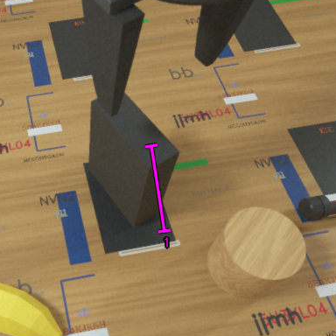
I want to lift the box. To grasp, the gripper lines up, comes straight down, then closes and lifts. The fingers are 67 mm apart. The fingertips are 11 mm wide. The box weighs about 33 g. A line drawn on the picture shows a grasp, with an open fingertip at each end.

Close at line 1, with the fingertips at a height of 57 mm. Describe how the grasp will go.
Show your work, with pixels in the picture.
Open fingertips: (151, 145) and (164, 231)
Way in: a finger hits the box at (151, 122).
Answer: A finger hits the box on the way in.
